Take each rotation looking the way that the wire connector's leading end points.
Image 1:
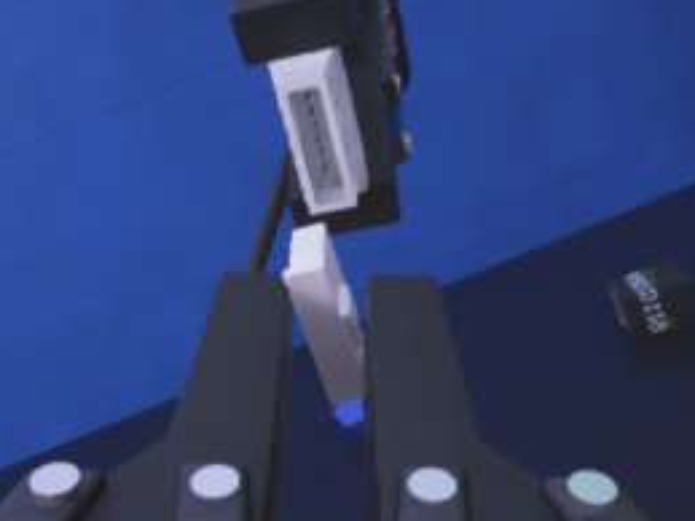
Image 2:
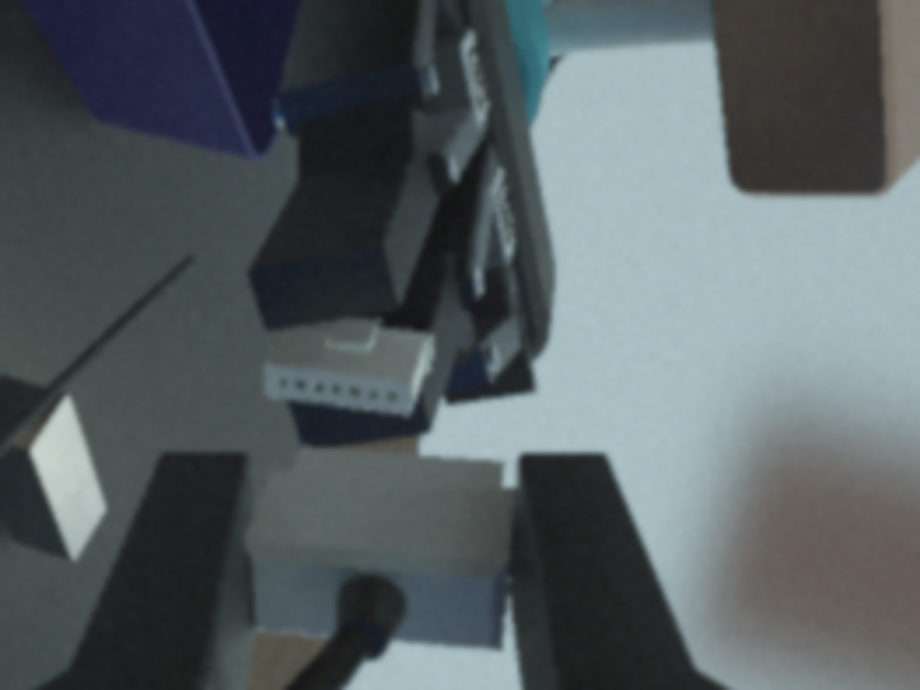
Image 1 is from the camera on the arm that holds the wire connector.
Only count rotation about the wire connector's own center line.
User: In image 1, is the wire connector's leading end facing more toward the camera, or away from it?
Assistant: away
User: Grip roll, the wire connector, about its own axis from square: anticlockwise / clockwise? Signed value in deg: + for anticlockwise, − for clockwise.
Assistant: 18
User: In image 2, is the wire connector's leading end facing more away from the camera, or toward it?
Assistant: toward
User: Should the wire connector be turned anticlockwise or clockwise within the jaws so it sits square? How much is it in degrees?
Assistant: clockwise, 18°
